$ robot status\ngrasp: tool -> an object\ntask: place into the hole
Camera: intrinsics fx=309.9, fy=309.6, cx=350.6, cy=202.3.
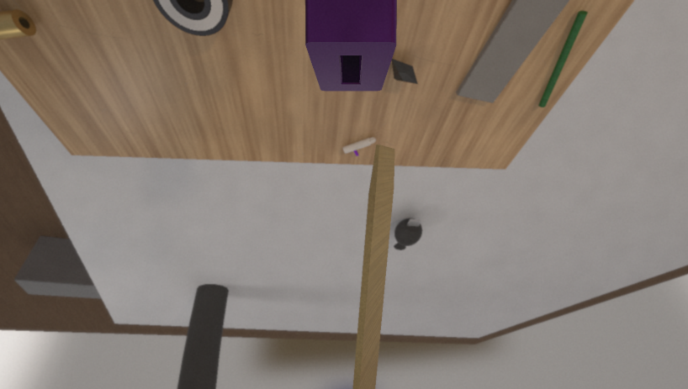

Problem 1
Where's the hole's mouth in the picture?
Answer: (351, 71)
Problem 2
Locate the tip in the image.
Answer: (386, 146)
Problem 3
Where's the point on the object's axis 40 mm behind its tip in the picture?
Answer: (368, 350)
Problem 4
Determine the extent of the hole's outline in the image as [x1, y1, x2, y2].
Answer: [340, 56, 361, 84]
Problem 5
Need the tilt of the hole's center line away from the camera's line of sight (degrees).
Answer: 71°
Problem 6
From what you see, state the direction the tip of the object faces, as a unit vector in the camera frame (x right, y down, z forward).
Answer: [0.07, -0.99, -0.14]
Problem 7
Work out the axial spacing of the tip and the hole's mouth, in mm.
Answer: 17.5 mm
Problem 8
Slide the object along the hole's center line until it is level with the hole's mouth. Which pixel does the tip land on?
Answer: (387, 47)
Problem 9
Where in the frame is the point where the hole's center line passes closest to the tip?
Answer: (351, 153)
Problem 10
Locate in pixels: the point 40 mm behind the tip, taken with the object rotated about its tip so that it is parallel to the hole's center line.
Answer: (384, 359)
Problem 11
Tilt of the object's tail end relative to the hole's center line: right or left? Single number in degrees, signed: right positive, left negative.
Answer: -4
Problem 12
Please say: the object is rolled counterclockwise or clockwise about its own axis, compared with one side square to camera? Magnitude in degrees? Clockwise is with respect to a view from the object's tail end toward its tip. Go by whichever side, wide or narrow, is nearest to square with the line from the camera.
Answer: Counterclockwise, 14°
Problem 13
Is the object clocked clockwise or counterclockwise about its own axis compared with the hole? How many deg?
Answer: Counterclockwise, 20°
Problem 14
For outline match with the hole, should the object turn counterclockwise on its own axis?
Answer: No
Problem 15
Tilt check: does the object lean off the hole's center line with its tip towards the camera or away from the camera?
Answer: Towards
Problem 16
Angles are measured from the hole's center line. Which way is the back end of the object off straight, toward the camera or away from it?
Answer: Away from the camera, by 4°.
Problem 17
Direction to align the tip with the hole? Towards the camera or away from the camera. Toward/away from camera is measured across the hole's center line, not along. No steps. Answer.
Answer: Away
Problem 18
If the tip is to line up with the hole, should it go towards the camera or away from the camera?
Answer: Away
